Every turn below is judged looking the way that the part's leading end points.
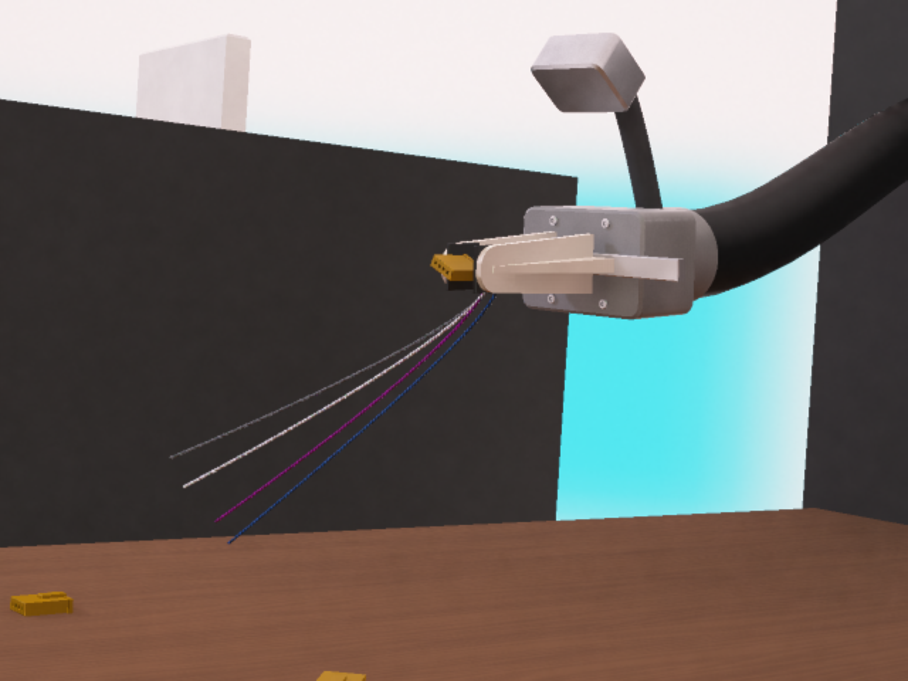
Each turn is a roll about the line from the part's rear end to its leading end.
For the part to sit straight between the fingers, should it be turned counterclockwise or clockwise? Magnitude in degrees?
clockwise, 24.1 degrees

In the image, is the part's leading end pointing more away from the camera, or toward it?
toward
